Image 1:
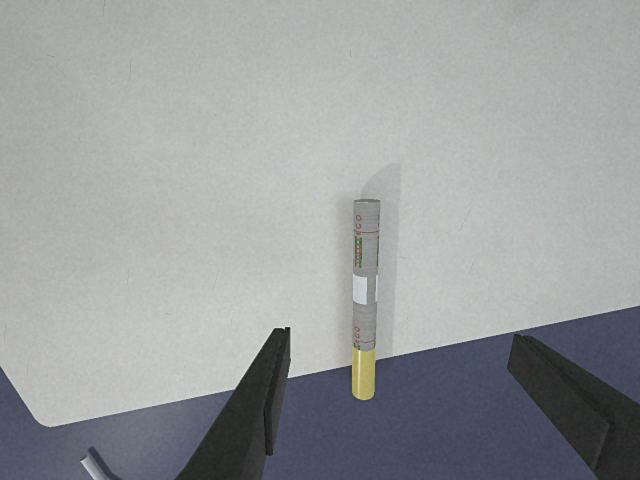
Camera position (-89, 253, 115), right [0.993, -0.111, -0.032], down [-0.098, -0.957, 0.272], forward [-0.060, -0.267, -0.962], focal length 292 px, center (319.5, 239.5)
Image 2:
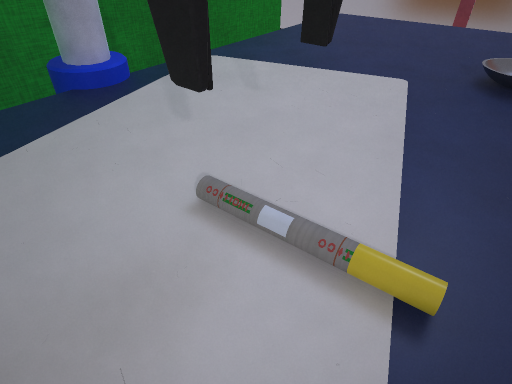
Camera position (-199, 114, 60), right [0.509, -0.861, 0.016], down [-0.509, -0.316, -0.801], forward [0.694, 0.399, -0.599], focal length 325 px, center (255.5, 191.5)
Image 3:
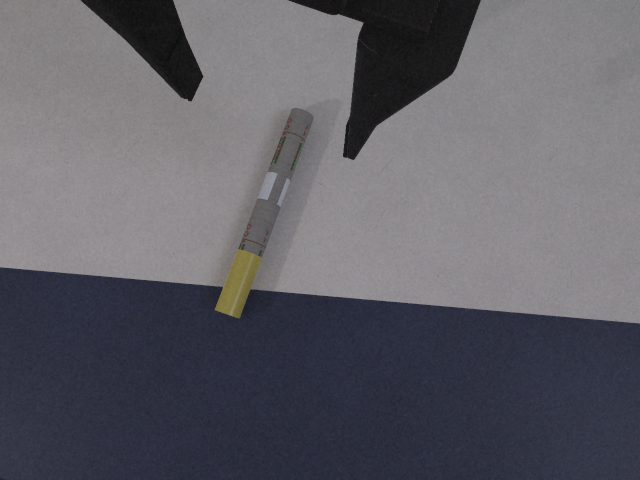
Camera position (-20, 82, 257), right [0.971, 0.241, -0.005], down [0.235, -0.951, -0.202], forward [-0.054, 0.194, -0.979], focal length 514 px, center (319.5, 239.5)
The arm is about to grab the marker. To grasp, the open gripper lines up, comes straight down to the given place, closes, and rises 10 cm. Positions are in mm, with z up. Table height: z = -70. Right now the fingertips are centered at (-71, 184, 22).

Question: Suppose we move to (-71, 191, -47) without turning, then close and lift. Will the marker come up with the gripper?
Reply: No

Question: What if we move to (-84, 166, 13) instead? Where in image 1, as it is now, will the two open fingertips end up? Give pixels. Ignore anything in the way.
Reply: (268, 369) and (460, 375)

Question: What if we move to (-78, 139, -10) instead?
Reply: (297, 381) and (453, 386)

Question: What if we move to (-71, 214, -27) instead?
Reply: (294, 232) and (455, 236)

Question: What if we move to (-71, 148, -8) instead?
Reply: (308, 369) and (469, 374)

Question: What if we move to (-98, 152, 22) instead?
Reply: (235, 416) and (434, 424)

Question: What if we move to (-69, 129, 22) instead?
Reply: (311, 456) and (504, 464)
